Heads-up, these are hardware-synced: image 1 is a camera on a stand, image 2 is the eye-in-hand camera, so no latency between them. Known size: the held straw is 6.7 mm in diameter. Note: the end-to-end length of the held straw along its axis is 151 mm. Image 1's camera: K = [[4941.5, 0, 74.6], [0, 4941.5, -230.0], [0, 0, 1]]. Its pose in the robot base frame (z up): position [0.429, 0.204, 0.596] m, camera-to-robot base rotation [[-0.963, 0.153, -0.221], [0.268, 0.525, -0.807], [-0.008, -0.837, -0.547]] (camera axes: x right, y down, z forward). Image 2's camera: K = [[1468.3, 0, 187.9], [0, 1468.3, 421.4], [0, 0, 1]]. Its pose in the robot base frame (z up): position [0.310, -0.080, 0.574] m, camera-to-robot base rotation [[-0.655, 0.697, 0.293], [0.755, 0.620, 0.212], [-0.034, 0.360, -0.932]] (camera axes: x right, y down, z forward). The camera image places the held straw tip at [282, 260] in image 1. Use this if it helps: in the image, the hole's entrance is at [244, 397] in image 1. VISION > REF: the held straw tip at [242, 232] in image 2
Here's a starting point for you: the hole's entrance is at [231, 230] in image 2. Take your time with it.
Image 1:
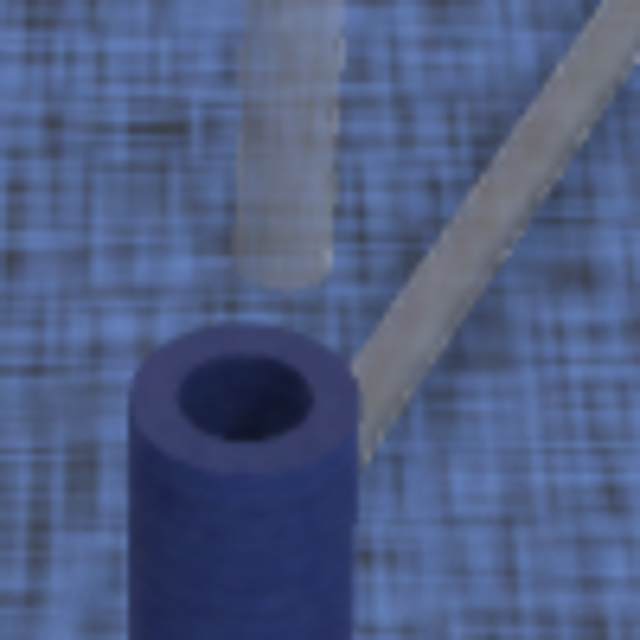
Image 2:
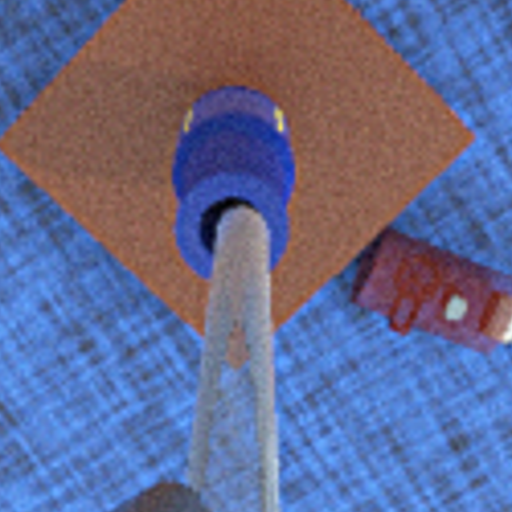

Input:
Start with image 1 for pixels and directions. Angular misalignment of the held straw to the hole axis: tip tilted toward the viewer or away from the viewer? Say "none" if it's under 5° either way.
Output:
none

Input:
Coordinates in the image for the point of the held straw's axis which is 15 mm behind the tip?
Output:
[290, 79]

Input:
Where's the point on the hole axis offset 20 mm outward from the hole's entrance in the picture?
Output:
[248, 169]

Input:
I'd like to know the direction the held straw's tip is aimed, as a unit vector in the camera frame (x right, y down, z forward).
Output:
[-0.01, 0.86, 0.51]

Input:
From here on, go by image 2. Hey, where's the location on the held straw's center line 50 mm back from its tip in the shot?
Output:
[238, 327]

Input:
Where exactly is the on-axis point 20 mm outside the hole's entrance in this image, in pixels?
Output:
[230, 267]

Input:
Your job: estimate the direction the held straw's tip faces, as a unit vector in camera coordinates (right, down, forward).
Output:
[0.04, -0.32, 0.95]

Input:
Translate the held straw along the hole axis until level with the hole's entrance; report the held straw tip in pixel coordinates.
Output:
[242, 213]

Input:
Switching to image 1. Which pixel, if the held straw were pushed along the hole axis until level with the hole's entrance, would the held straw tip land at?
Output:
[280, 385]

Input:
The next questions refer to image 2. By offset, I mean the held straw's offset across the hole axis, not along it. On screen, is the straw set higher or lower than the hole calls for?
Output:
higher

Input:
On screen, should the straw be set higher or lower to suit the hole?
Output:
lower
